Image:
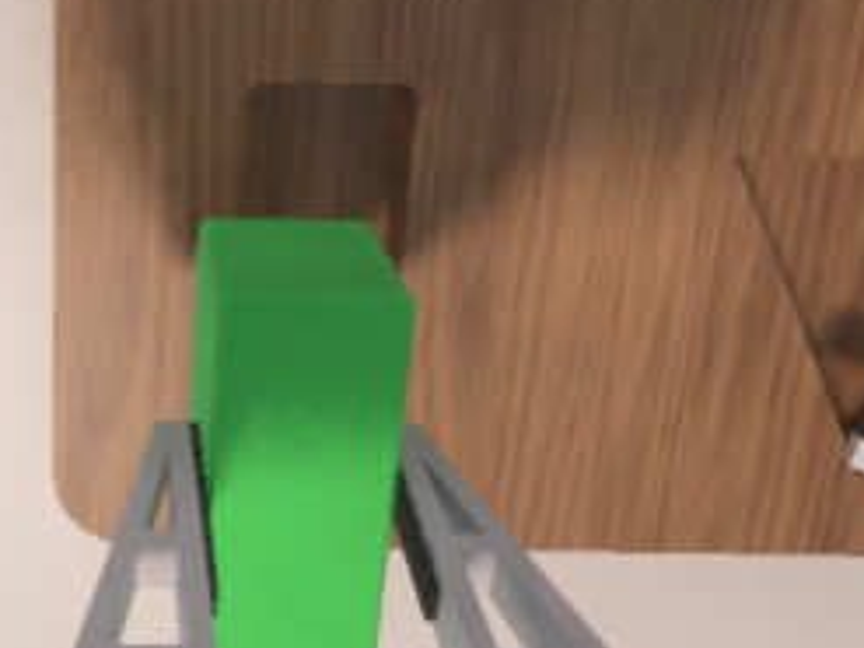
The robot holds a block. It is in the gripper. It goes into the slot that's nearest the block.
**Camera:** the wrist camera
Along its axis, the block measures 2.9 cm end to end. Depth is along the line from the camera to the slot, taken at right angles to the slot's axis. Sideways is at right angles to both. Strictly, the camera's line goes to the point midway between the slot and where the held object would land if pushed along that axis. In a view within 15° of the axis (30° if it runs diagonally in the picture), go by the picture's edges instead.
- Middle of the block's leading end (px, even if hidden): (271, 396)
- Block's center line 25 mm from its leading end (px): (296, 483)
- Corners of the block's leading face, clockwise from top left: (205, 222), (364, 224), (332, 554), (188, 551)
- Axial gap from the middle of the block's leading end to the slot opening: 1.71 cm
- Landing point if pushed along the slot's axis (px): (257, 348)
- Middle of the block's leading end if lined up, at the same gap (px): (338, 306)
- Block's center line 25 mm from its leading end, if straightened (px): (296, 484)
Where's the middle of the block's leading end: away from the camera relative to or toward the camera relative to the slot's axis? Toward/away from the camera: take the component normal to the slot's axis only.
Away
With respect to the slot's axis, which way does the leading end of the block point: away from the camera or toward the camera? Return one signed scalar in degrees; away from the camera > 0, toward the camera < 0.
0
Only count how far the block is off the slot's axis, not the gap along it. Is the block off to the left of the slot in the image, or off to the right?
It's off to the left.
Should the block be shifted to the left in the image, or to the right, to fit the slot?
It should be shifted to the right.
